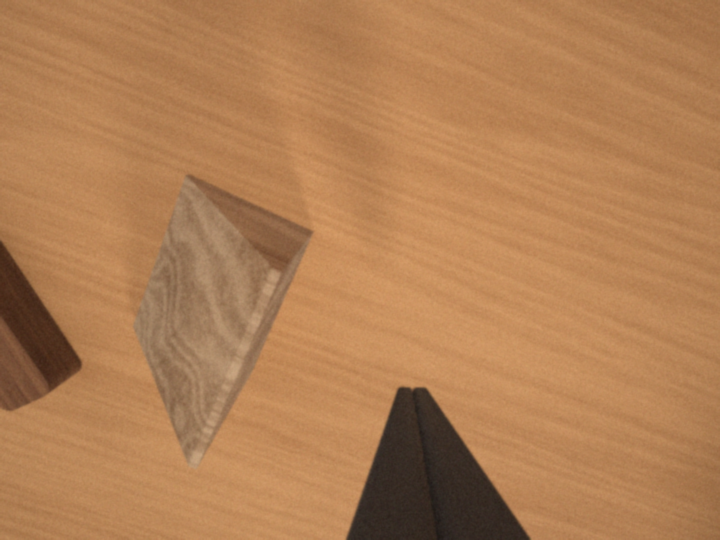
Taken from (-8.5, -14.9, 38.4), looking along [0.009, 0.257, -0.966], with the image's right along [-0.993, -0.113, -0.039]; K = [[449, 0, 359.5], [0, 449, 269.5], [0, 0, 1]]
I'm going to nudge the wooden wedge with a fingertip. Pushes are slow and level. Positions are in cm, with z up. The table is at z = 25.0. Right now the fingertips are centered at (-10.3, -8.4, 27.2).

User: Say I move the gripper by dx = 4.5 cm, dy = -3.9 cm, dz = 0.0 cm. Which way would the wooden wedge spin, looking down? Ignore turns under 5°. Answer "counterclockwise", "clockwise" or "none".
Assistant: counterclockwise

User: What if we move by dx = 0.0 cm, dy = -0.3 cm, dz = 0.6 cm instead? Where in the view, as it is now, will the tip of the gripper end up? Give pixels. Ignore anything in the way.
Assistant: (415, 404)

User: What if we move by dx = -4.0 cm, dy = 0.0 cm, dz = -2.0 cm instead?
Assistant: (530, 381)
